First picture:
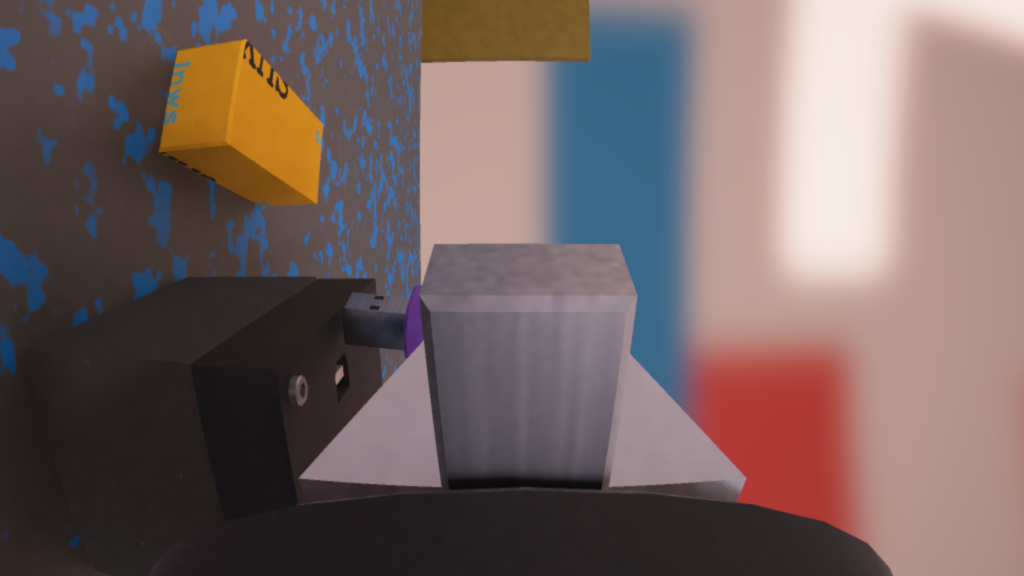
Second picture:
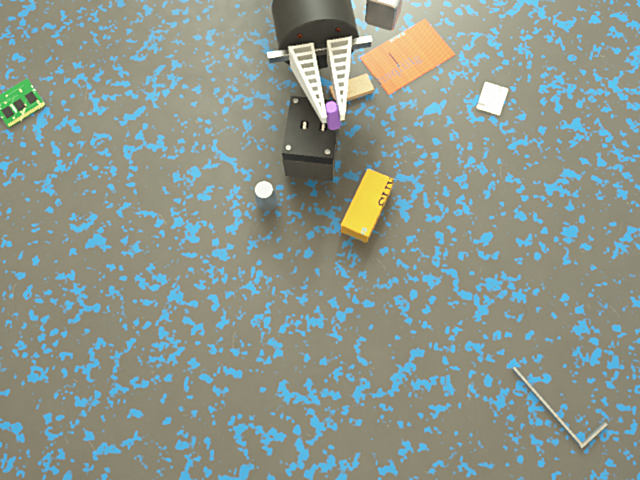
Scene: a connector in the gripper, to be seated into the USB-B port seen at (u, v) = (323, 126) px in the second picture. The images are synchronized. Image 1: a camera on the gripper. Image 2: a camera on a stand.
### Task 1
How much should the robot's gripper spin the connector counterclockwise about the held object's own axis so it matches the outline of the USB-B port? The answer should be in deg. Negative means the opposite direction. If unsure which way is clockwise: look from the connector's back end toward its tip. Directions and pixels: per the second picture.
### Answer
-17

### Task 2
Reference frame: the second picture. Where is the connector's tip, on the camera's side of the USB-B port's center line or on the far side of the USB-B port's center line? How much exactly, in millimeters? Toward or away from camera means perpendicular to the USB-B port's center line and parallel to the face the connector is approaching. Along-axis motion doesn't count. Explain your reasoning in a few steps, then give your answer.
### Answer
The second picture: tip at (335, 129), USB-B port at (323, 126)
The first picture: tip at (348, 316), USB-B port at (342, 376)
Let g be the gap along the axis, d the offset away from the second picture's camera, and s the offset to the right in the second picture
s ≈ 11.0 mm
In the second picture it looks -2.6 mm out along the axis: 0.46 g + 0.89 d - 0.02 s = -2.6
In the first picture it looks 0.9 mm out along the axis: 0.95 g - 0.26 d - 0.15 s = 0.9
Solving: g = 1.7 mm, d = -3.6 mm
Answer: 3.6 mm to the camera's side

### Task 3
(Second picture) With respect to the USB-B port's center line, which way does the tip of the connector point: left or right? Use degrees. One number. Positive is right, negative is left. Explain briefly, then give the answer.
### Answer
Tip at (335, 129)
30 mm back along its center line: (332, 113)
If it were straight, that would be at (335, 113)
The difference has a component of 3.0 px left
At about 1.14 px/mm, that's 3.0 / 1.14 = 2.6 mm
Its back end leans asin(2.6 / 30) = 5° that way, so its tip points right
Answer: 5
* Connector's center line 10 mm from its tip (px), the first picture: (400, 321)
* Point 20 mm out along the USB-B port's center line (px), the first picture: (445, 378)
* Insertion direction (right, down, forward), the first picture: [-1.00, 0.00, 0.01]
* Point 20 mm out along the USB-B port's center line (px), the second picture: (322, 116)
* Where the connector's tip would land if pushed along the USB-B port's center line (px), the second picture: (335, 130)
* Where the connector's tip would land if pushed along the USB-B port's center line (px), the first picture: (340, 316)

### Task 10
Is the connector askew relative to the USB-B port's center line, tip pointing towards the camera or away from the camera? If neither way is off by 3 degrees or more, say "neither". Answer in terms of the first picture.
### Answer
neither

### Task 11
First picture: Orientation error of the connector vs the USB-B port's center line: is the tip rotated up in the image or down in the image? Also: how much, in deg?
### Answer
5 degrees up
